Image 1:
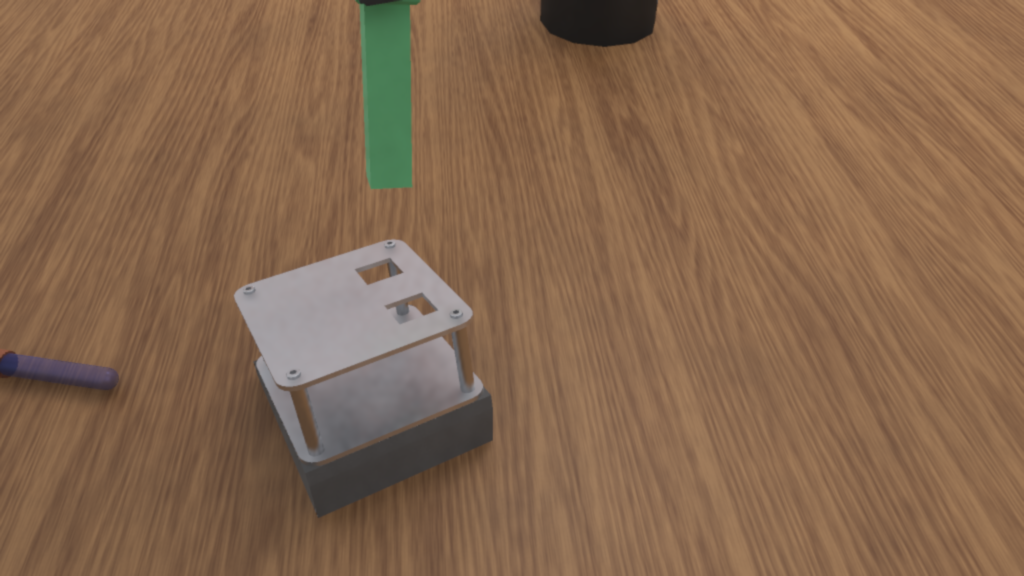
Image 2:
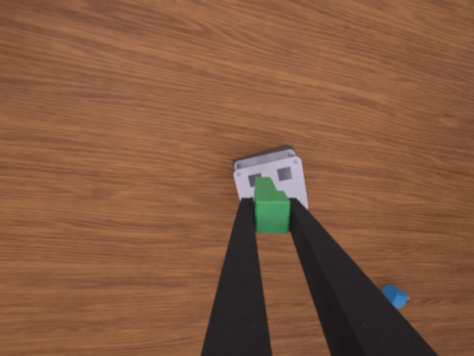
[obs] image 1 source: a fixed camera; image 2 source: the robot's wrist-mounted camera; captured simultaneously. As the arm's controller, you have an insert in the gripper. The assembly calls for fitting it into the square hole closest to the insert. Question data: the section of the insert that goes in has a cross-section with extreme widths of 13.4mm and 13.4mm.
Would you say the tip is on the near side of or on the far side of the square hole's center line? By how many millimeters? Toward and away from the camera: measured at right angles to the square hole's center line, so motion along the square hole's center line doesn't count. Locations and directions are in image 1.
near side, 3 mm
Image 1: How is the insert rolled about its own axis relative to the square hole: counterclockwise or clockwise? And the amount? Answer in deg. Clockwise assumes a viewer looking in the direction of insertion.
clockwise, 13°
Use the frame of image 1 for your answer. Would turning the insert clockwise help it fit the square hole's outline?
No.
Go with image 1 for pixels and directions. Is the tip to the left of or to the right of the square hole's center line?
right
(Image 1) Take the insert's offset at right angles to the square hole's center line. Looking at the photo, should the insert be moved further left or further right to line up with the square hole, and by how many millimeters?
Further left, 9 mm
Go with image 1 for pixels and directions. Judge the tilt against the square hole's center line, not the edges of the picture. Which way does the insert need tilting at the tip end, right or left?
Right
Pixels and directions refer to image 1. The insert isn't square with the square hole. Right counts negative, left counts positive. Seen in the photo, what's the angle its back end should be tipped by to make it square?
9°
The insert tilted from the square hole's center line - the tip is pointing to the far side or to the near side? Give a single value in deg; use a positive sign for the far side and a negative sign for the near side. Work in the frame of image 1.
-2
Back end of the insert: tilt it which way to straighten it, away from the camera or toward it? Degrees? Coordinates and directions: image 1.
Toward the camera, 2°
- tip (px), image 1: (388, 181)
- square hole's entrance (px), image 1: (378, 270)
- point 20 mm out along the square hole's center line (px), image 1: (368, 220)
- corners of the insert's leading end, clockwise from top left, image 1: (366, 175), (406, 173), (412, 187), (370, 189)
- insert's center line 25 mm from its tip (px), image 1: (387, 106)
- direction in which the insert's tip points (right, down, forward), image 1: [-0.05, 0.89, 0.46]
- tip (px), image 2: (262, 184)
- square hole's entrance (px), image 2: (255, 180)
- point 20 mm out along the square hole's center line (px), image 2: (257, 187)
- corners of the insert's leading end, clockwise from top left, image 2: (255, 176), (270, 177), (270, 191), (254, 191)
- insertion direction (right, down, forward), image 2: [0.00, -0.35, 0.94]
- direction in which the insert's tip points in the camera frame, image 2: [0.04, -0.20, 0.98]
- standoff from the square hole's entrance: 34 mm
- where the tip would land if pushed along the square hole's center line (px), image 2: (259, 171)
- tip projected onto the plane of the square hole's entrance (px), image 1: (405, 270)
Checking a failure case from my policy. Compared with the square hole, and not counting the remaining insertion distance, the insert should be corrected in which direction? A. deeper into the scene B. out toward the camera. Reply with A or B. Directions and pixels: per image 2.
A
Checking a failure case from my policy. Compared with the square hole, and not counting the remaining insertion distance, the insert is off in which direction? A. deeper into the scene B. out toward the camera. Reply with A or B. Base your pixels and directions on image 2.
B
